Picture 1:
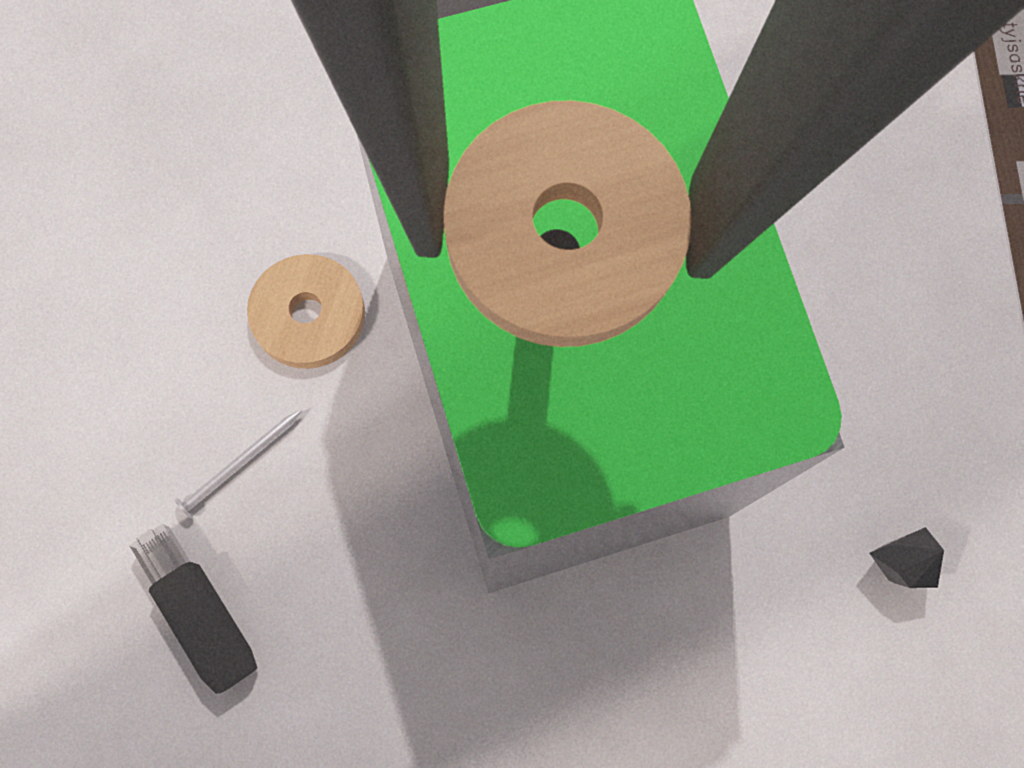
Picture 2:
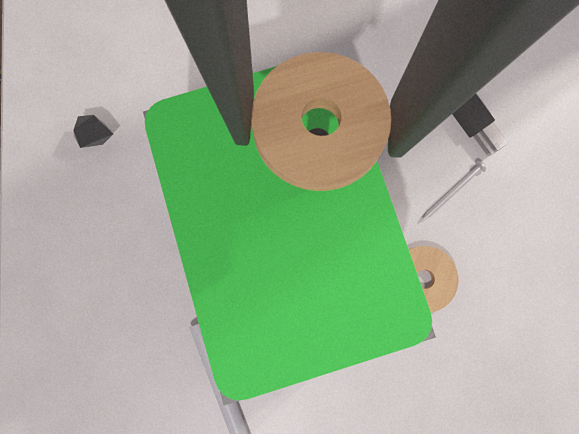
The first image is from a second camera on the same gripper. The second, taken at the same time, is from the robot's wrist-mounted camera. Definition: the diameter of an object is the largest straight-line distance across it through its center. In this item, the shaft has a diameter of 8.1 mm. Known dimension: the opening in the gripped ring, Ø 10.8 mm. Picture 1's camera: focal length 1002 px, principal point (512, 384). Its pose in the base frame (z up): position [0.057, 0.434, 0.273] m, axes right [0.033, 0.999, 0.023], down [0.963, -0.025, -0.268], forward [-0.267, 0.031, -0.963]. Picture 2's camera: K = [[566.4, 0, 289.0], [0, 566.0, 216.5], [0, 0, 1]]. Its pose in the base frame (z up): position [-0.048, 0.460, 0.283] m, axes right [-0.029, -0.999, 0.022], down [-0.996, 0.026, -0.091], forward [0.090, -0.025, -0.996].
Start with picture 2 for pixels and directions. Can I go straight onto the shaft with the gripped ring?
Yes. It's lined up and straight, so push it straight on.
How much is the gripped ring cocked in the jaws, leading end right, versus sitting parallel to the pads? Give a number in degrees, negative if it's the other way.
0.0
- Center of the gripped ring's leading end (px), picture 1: (564, 231)
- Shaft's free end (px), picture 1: (557, 250)
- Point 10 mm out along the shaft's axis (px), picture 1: (563, 231)
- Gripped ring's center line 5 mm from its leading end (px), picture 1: (566, 221)
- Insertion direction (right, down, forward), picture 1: [-0.05, 0.17, 0.98]
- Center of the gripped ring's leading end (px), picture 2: (319, 125)
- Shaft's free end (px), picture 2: (317, 140)
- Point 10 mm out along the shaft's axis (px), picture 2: (319, 128)
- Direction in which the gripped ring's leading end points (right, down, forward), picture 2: [-0.02, 0.18, 0.98]
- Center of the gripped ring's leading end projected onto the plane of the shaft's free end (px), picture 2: (317, 138)
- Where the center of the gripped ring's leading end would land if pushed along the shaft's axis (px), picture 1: (557, 252)
